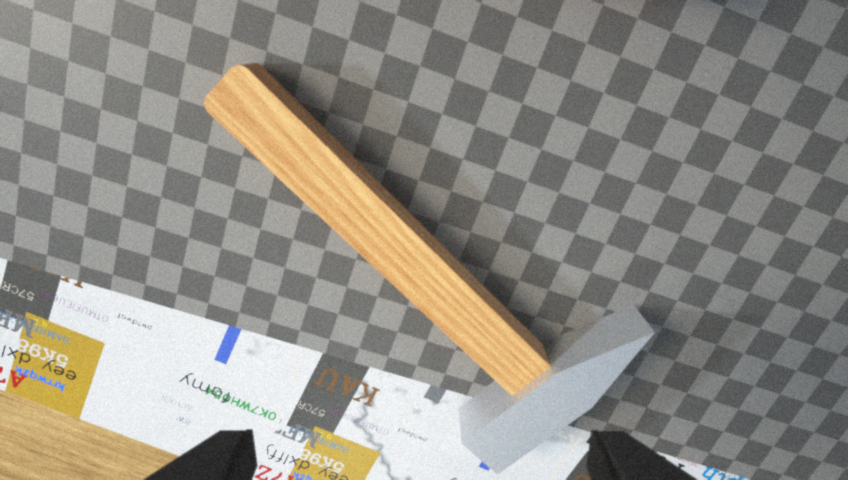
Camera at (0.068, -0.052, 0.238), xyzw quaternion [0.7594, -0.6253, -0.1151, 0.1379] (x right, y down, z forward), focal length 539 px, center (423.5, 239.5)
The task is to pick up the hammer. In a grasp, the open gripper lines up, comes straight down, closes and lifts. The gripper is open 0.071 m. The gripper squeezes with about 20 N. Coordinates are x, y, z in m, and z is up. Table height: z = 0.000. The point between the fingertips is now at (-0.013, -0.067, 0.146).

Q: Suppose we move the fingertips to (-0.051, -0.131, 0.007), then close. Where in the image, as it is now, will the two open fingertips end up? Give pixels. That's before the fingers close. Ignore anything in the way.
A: (464, 326) and (610, 326)

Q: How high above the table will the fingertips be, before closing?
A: 0.007 m

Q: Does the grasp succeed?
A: No
